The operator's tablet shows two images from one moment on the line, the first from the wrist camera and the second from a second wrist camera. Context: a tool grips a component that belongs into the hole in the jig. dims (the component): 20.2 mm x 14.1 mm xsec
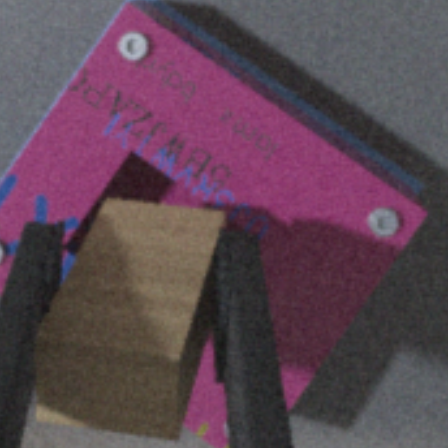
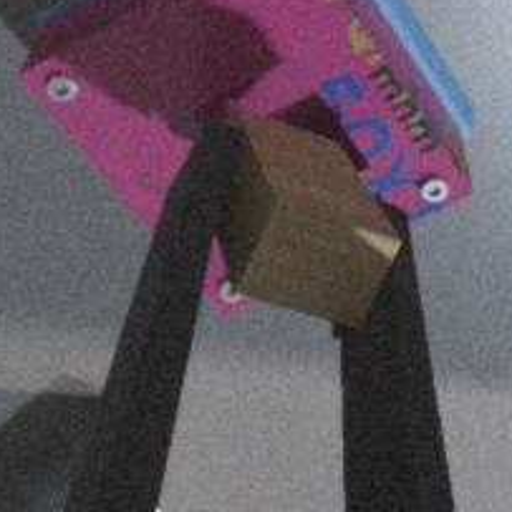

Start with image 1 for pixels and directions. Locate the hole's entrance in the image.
(160, 243)
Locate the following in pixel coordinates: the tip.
(165, 240)
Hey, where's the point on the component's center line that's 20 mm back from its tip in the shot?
(135, 315)
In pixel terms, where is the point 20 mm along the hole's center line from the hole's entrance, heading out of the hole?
(147, 281)
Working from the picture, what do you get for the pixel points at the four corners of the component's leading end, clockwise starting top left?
(107, 197), (225, 211), (222, 283), (107, 269)
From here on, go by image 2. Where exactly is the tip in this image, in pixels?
(270, 160)
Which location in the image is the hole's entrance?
(282, 139)
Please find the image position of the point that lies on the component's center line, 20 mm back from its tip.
(295, 214)
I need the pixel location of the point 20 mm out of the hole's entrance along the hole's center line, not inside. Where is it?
(277, 216)
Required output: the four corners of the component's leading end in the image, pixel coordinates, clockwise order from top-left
(235, 105), (338, 141), (304, 213), (200, 179)
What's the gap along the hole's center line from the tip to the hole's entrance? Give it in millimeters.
4.3 mm
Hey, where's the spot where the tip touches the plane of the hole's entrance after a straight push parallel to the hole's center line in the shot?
(271, 145)
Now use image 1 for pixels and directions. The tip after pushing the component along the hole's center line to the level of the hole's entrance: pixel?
(167, 233)
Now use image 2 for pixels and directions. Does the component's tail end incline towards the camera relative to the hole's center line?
yes
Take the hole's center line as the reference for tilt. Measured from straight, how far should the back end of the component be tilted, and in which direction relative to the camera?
14°, away from the camera
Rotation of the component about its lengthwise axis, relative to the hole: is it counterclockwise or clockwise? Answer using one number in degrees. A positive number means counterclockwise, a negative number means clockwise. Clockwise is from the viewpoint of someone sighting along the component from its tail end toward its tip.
31
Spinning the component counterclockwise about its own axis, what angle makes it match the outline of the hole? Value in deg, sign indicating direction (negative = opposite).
-31
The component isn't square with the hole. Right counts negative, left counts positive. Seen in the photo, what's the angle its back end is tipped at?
-13°
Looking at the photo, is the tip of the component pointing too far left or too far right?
It's pointing too far left.
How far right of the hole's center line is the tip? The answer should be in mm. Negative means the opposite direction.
-1.8
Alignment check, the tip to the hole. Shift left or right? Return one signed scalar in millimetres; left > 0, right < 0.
-1.8
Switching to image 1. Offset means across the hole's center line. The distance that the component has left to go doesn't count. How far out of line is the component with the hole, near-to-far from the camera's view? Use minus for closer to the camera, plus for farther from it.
-2.1 mm
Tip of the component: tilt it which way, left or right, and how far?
2° to the left
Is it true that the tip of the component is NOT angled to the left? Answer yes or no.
yes
